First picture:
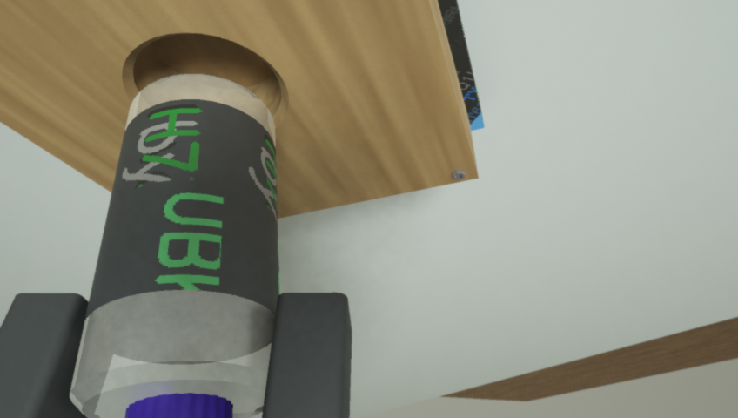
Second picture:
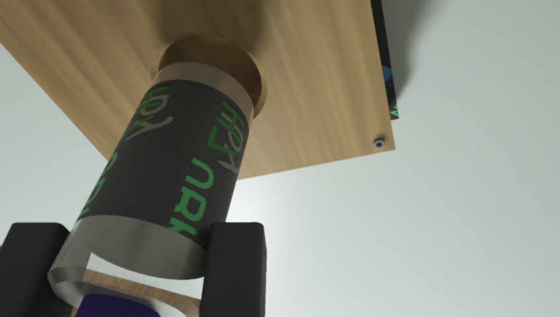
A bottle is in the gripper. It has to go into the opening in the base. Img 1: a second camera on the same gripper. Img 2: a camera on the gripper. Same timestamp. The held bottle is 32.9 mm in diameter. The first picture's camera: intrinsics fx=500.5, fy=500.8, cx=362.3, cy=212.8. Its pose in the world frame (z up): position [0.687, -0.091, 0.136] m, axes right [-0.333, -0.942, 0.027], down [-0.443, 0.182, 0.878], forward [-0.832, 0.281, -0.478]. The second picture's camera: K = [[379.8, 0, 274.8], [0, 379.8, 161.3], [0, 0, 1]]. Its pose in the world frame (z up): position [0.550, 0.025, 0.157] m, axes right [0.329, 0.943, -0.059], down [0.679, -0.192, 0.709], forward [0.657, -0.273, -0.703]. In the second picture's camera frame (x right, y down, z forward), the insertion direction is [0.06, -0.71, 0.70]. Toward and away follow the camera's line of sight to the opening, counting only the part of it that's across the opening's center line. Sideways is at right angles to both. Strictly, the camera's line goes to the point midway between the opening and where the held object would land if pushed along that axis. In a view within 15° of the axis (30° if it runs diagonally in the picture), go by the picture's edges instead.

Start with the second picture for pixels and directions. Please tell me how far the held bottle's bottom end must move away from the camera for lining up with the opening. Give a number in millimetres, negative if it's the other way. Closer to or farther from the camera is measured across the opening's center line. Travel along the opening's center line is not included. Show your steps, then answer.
The second picture: leading end at (204, 100), opening at (209, 86)
The first picture: leading end at (205, 123), opening at (208, 95)
Let g be the gap along the axis, d the offset away from the second picture's camera, and s the offset to the right in the second picture
s ≈ -0.2 mm
In the second picture it looks 4.7 mm out along the axis: 0.59 g + 0.81 d = 4.7
In the first picture it looks 6.6 mm out along the axis: 0.76 g - 0.65 d - 0.01 s = 6.6
Solving: g = 8.4 mm, d = -0.3 mm
Answer: 0.3

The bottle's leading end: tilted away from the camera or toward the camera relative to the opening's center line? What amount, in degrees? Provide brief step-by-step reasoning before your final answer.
If it were straight, the bottle would be seen about 39° from end-on
It's seen about 47° from end-on
Its back end leans 47 - 39 = 8° away from the camera, so its leading end points toward the camera
Answer: Toward, 8°

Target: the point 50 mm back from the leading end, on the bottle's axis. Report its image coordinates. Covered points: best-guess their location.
(148, 242)

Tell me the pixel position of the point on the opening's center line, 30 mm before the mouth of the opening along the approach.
(189, 147)

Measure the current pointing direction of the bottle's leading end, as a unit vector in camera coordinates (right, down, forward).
[0.15, -0.78, 0.61]

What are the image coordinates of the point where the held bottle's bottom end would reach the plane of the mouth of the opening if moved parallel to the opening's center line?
(209, 85)

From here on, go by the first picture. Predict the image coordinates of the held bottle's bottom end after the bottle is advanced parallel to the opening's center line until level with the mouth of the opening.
(209, 96)

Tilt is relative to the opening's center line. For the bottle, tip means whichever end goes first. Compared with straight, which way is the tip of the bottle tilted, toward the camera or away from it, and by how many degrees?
Away from the camera, 8°

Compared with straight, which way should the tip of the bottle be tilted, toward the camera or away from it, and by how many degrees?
Toward the camera, 8°
